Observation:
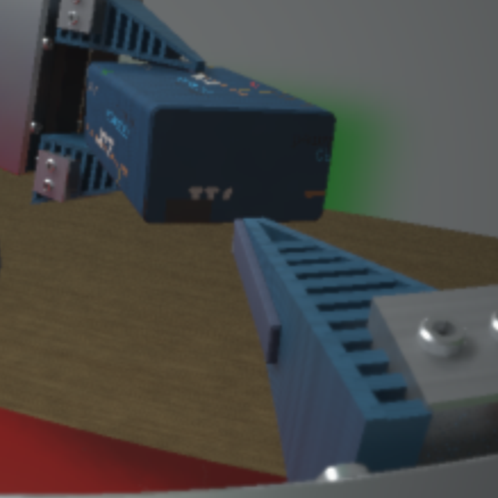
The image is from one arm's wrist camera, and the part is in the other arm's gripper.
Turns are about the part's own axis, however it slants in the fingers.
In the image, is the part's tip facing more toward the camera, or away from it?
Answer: Toward
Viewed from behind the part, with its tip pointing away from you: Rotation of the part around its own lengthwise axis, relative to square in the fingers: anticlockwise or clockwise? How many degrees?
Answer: Clockwise, 6.6 deg
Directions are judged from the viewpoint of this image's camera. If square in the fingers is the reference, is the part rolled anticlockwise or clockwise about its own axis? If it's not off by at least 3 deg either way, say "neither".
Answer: Anticlockwise
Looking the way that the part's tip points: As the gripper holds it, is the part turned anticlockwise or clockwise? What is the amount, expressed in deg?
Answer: Clockwise, 6.6 deg
